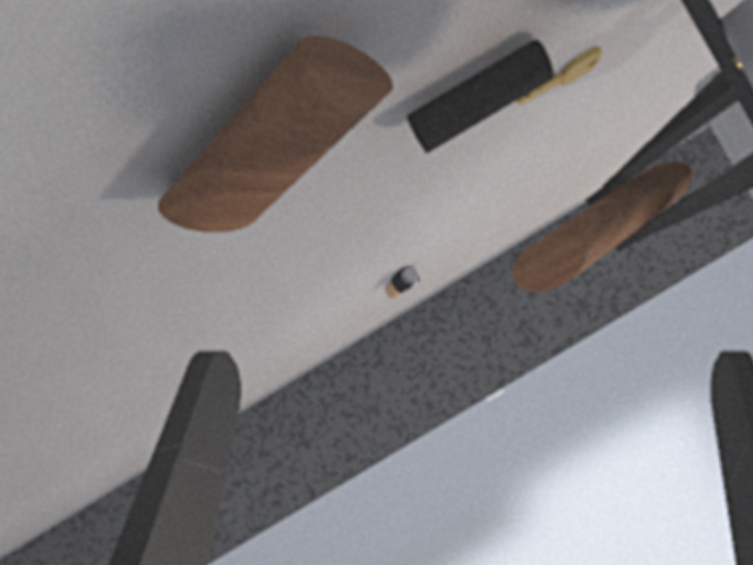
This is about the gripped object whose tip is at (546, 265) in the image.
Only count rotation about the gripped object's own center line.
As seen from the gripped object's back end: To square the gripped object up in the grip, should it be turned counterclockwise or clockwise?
clockwise
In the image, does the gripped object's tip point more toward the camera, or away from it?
toward
